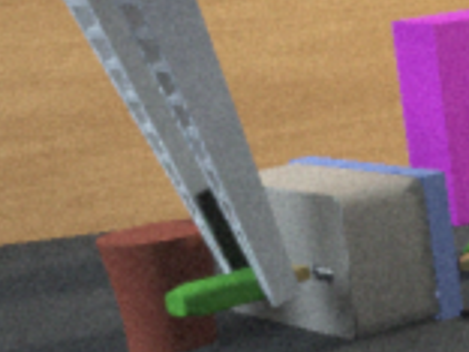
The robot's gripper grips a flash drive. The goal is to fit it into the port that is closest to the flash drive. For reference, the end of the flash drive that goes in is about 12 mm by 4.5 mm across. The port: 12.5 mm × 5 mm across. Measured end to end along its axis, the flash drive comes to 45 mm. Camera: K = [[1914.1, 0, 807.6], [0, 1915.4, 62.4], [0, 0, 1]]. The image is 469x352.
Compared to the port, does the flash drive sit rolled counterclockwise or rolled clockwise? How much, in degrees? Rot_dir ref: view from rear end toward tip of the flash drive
Hard to tell from this view: somewhere between 28° clockwise and 10° counterclockwise. I'd look again from closer, or from another side.
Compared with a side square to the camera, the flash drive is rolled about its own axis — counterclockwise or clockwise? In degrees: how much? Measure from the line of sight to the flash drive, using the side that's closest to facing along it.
Hard to tell from this view: somewhere between 26° clockwise and 13° counterclockwise. A closer look or another angle would help.
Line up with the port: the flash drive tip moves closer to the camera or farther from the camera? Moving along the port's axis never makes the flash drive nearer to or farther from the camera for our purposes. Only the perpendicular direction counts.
farther
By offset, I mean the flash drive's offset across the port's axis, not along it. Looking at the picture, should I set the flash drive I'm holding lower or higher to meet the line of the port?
lower
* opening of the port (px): x=322, y=273
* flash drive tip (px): x=301, y=271
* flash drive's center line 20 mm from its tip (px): x=246, y=285
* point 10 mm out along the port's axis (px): x=295, y=280
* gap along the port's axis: 10.6 mm
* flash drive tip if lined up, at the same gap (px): x=294, y=281
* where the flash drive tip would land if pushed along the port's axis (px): x=329, y=263
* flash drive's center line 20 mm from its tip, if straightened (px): x=245, y=285
